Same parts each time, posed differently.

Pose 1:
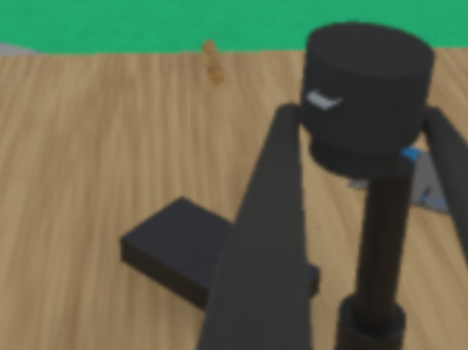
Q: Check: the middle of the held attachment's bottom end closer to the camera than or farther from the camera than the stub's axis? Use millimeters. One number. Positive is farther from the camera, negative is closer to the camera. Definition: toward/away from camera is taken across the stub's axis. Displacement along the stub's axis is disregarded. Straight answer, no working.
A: -4
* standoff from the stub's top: 3 mm

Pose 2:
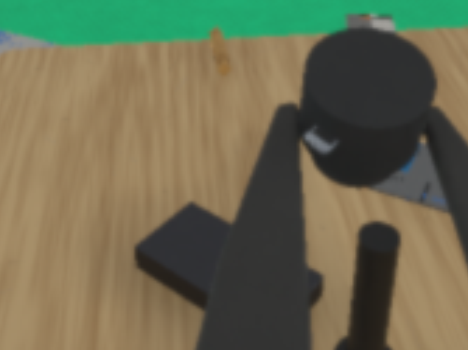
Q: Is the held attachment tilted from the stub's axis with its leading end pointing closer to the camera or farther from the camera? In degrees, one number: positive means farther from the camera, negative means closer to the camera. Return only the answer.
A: 17
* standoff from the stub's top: 29 mm

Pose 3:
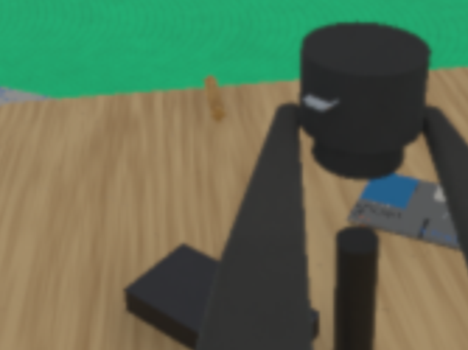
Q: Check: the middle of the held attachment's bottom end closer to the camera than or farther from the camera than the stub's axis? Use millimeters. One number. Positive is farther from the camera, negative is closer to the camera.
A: -1
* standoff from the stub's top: 27 mm

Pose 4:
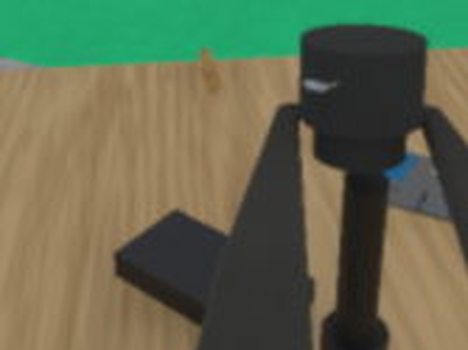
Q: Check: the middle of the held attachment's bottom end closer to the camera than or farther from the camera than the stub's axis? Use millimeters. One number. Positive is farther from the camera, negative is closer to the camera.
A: -1
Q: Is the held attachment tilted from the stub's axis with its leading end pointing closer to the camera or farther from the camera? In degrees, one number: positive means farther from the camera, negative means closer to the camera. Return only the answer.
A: -10
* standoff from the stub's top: 8 mm

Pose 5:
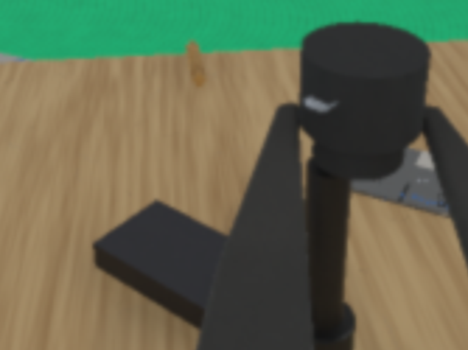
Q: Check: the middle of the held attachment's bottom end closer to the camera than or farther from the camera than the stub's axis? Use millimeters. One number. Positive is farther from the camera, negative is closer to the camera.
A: 2
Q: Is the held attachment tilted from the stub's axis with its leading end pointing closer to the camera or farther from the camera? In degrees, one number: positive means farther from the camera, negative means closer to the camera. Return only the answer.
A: 1
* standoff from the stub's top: 3 mm

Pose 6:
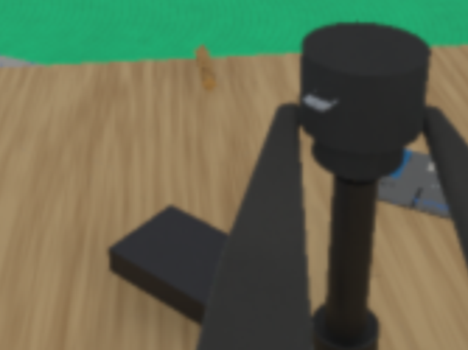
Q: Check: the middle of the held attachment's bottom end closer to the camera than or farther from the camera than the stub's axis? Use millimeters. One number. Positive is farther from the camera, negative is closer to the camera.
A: 0
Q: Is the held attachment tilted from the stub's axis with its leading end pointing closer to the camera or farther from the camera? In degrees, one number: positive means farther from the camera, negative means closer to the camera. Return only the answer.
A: 0
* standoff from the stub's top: 5 mm

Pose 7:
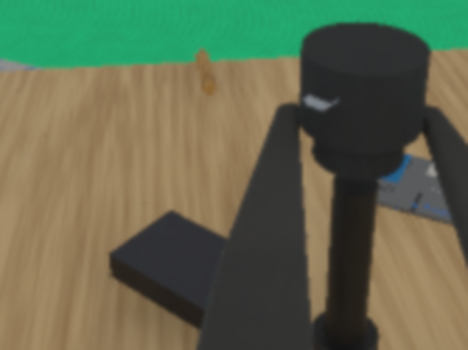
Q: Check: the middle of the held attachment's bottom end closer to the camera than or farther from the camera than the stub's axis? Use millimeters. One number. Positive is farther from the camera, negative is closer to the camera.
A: 0
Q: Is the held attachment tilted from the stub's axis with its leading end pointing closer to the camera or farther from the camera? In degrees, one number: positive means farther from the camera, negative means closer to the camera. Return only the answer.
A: 0
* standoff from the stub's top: 8 mm

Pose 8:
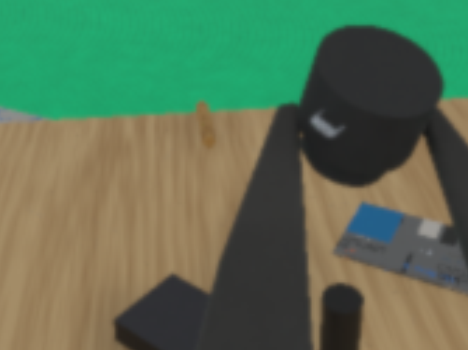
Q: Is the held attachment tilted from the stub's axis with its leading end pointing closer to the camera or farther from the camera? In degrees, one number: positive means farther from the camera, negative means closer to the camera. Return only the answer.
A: 16
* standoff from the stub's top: 48 mm
